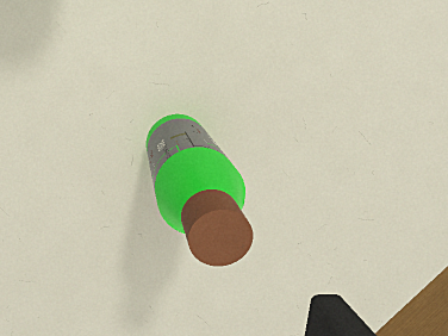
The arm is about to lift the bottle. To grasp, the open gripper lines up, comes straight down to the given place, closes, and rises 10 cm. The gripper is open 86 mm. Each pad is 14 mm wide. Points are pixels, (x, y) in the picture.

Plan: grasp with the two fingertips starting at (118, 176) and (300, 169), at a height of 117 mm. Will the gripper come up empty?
Yes
